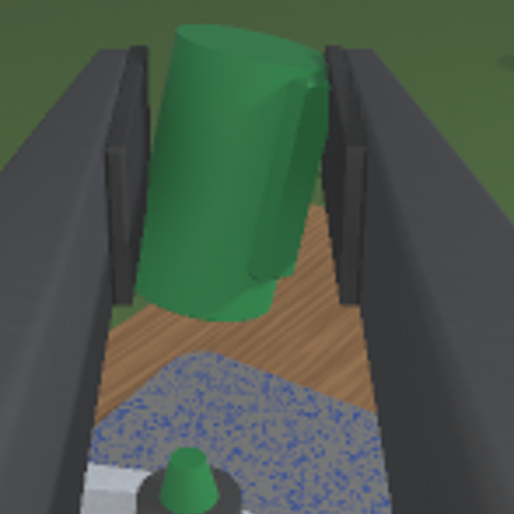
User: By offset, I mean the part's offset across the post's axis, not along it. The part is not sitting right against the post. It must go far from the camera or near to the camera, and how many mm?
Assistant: Near to the camera, by 7.4 mm.

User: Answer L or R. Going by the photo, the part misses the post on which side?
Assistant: R

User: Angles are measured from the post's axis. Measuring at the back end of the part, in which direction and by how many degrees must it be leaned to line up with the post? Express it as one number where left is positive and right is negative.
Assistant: +12.3°

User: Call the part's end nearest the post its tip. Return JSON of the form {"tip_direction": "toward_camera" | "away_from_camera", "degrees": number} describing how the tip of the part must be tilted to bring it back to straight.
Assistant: {"tip_direction": "away_from_camera", "degrees": 7.5}

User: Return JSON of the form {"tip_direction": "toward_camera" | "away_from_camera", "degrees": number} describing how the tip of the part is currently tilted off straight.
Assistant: {"tip_direction": "toward_camera", "degrees": 7.5}

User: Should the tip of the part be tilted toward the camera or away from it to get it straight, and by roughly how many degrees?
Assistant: Away from the camera, 7.5°
